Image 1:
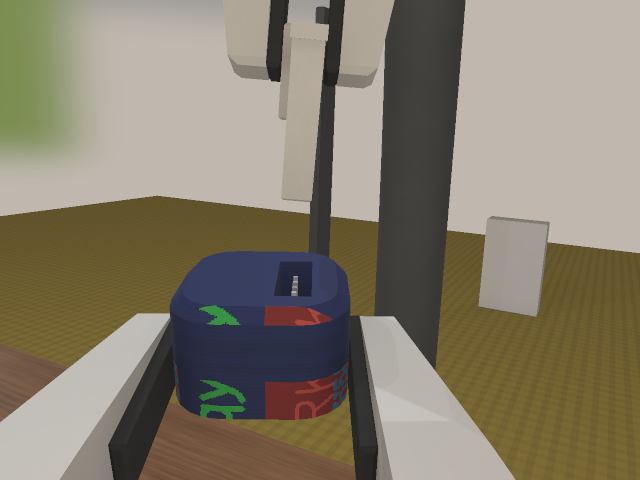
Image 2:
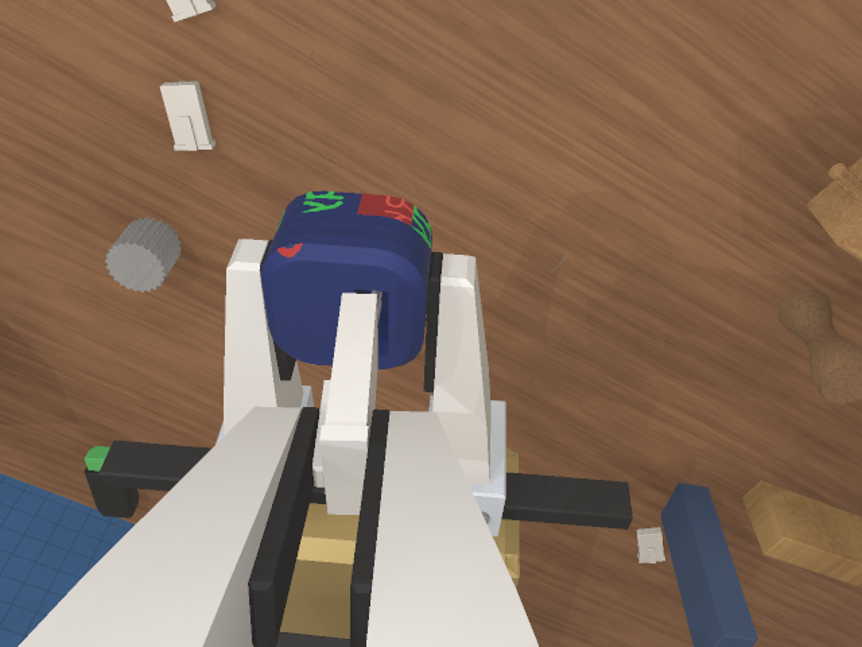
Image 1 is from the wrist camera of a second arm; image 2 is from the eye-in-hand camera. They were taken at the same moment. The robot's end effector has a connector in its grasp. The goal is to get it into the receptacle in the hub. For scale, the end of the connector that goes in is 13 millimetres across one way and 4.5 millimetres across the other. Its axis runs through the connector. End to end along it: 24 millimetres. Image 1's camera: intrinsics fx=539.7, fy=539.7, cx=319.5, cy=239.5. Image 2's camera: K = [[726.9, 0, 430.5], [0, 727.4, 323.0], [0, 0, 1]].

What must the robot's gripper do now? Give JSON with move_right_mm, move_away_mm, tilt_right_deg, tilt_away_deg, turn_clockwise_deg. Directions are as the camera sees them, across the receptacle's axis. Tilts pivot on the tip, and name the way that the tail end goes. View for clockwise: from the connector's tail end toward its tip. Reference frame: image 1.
{"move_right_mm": -0.4, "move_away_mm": -9.3, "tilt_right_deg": -4, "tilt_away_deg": 1, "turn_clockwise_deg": 0}
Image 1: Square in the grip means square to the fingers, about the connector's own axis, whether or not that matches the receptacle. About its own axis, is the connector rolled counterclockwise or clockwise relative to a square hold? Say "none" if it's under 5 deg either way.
none
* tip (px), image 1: [297, 190]
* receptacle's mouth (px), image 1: [294, 277]
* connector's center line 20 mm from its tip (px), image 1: [308, 58]
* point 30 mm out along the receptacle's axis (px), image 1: [295, 64]
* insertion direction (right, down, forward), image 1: [-0.02, 0.95, 0.31]
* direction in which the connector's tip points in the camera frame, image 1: [-0.09, 0.94, 0.33]
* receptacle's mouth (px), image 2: [372, 323]
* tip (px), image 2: [361, 327]
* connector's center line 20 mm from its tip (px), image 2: [349, 447]
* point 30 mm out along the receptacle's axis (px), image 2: [340, 484]
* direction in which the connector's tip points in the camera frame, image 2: [0.00, -0.69, 0.72]
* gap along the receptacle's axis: 11.0 mm
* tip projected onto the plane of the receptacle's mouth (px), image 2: [371, 277]
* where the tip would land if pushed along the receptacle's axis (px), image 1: [297, 256]
